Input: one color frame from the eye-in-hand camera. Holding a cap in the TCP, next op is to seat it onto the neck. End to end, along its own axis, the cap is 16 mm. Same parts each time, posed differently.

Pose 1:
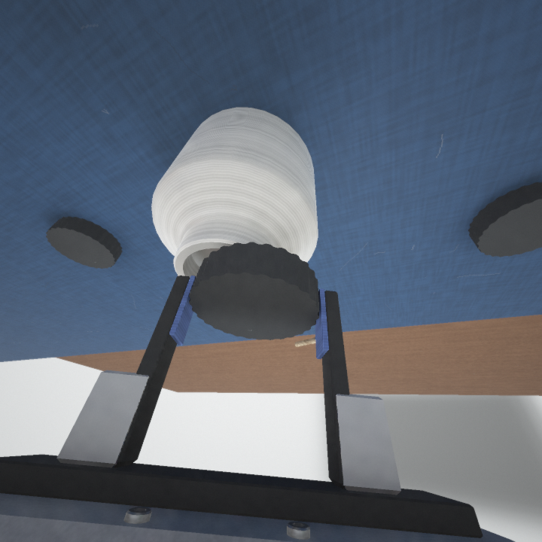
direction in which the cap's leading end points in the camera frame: [0.09, -0.78, 0.62]

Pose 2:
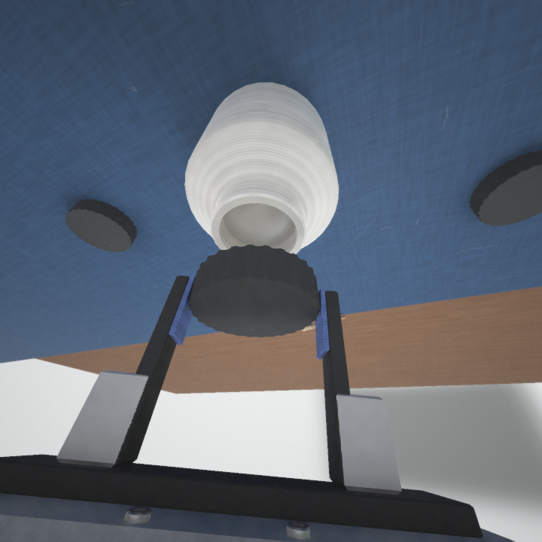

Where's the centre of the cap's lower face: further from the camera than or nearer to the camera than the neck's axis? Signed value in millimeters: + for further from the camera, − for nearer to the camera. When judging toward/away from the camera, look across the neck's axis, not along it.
5.9
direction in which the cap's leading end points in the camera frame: [0.01, -0.81, 0.59]
